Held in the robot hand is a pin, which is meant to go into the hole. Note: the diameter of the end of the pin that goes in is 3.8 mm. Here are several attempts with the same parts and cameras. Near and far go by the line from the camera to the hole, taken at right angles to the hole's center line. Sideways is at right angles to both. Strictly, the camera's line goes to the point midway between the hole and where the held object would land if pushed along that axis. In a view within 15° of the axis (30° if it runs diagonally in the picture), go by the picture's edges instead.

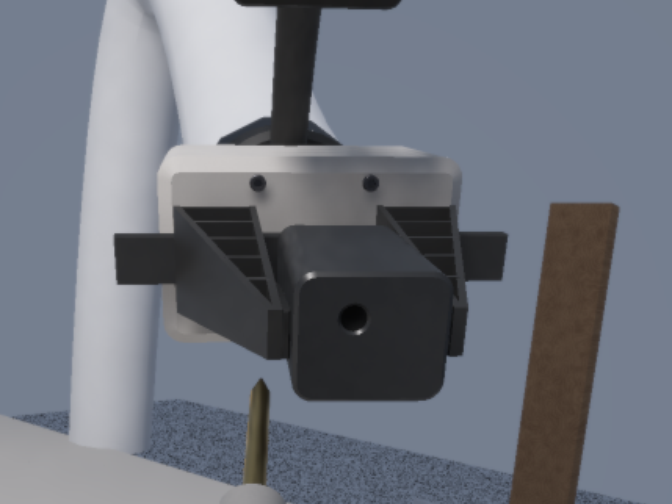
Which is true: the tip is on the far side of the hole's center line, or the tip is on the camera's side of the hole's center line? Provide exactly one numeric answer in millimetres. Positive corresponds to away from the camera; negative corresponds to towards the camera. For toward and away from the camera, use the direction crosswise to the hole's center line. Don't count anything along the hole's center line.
+5.4
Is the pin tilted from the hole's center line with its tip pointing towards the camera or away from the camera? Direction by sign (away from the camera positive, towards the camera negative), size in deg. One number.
-8.2
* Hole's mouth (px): [354, 319]

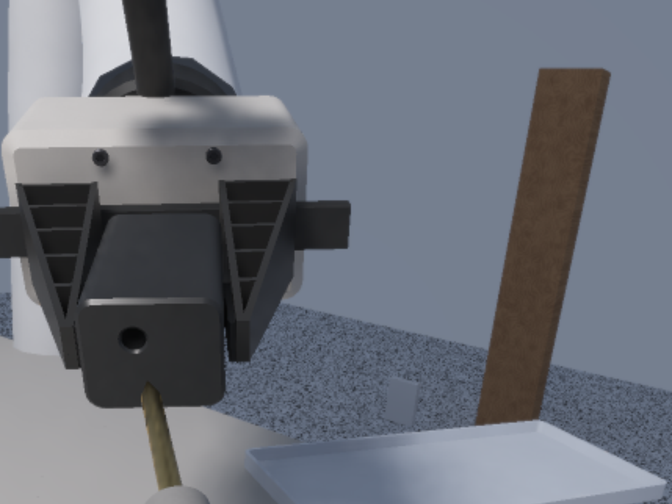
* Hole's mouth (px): [133, 340]

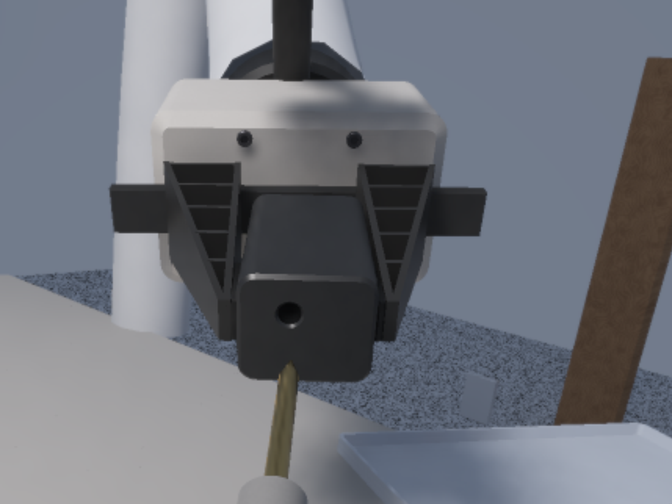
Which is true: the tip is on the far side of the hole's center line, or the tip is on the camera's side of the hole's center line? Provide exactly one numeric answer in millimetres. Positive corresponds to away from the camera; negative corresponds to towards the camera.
-2.1
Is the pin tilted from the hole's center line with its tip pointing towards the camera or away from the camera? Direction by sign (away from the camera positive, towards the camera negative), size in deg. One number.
-2.4
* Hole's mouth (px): [289, 315]

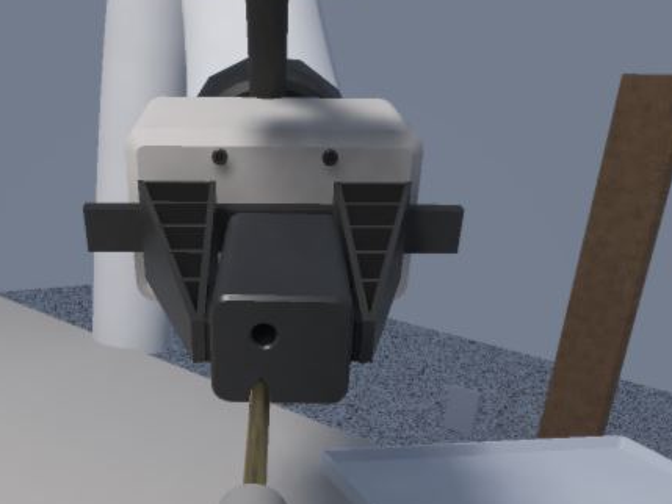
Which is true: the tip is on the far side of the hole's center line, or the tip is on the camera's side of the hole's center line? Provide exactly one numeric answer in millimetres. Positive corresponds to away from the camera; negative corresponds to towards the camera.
0.0
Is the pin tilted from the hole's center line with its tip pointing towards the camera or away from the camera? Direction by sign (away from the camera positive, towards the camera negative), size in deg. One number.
0.0
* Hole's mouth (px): [264, 336]

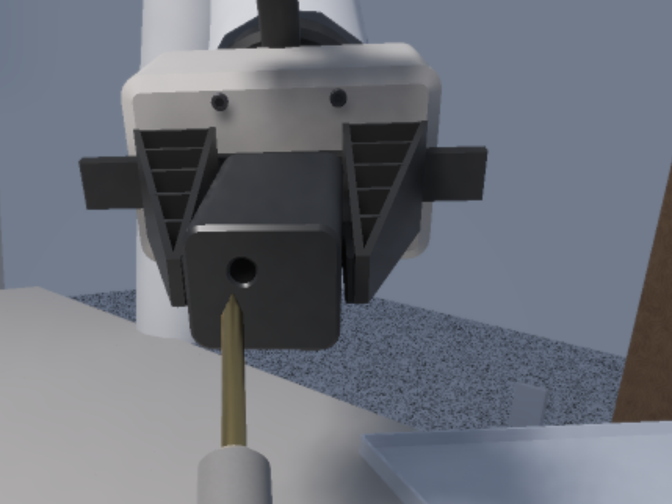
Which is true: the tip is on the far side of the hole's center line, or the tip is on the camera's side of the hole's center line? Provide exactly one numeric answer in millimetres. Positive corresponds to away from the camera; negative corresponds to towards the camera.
-1.3
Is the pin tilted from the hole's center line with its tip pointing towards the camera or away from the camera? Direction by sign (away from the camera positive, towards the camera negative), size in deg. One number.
-12.7
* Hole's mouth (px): [242, 272]

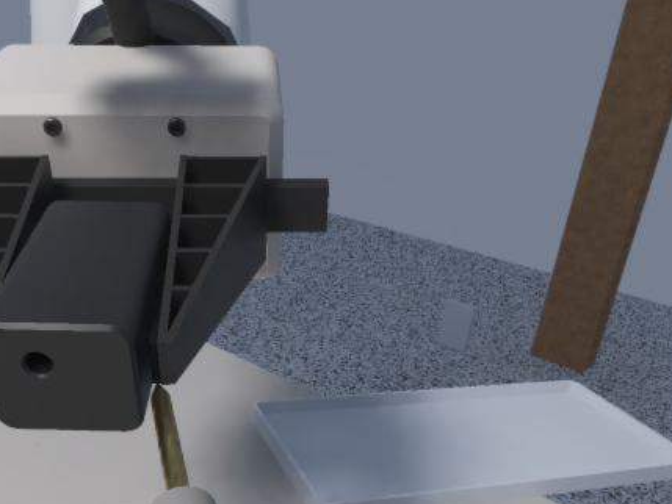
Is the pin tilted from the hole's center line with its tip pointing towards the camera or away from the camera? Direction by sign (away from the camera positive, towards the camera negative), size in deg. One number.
+12.0
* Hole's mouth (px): [38, 365]

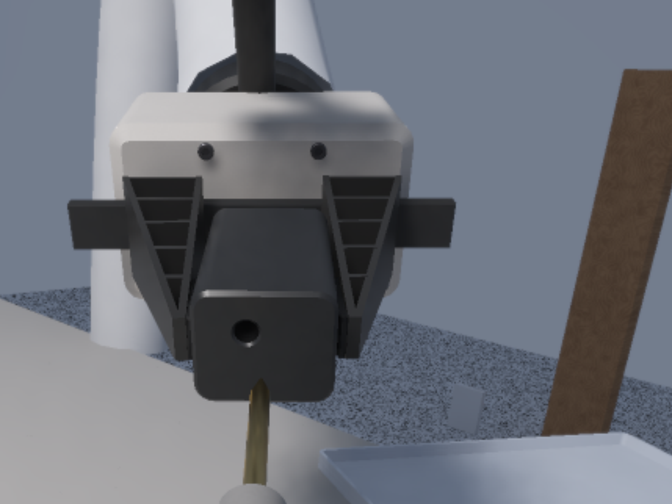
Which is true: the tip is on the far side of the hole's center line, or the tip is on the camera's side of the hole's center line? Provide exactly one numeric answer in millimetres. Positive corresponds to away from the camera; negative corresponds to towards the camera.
+2.2
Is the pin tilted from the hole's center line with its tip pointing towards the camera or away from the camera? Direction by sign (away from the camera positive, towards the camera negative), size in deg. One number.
0.0
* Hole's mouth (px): [246, 333]

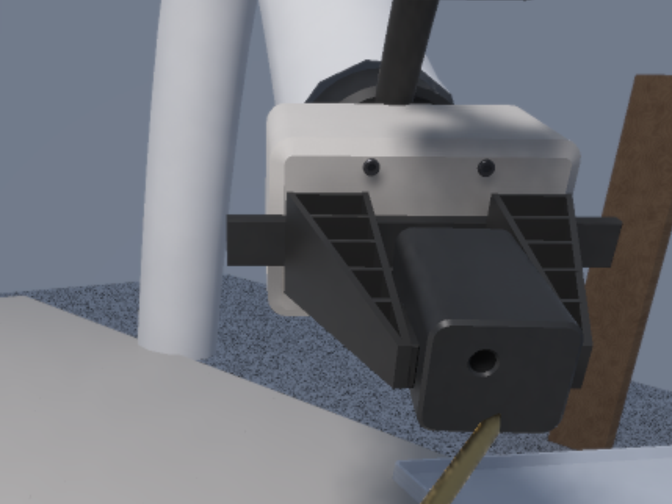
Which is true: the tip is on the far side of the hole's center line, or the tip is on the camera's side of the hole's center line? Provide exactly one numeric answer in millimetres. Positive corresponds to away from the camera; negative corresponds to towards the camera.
0.0
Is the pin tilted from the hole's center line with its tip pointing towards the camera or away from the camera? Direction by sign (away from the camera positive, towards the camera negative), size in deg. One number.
+16.9
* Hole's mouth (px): [483, 363]
